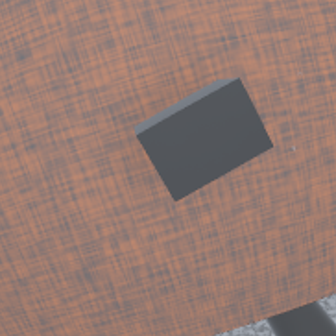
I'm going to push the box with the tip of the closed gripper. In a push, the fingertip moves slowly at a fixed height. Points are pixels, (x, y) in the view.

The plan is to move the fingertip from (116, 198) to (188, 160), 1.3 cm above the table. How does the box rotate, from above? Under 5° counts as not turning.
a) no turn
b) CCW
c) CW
b
